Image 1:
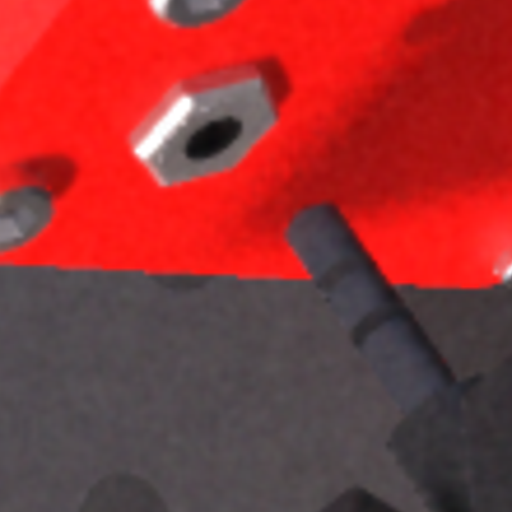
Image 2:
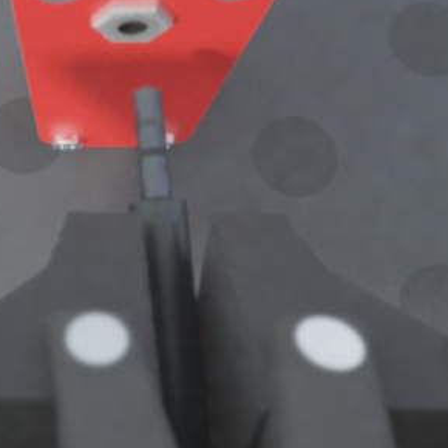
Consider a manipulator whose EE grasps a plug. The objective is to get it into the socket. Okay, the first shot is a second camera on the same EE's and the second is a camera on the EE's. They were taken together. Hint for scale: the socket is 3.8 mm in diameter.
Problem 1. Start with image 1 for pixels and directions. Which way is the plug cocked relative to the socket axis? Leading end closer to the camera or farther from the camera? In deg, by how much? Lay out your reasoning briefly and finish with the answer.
If it were straight, the plug would be seen about 65° from end-on
It's seen about 63° from end-on
Its rear end leans 65 - 63 = 2° closer to the camera, so its leading end points farther from the camera
Final answer: 2 degrees farther
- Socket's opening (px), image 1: [213, 138]
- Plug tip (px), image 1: [307, 216]
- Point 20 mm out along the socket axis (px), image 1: [380, 424]
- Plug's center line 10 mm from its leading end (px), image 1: [400, 354]
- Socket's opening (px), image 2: [132, 27]
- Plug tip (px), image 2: [146, 89]
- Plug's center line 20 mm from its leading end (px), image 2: [161, 257]
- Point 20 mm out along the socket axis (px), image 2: [136, 191]
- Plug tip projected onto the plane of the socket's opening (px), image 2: [145, 34]
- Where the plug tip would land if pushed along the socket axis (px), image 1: [251, 123]
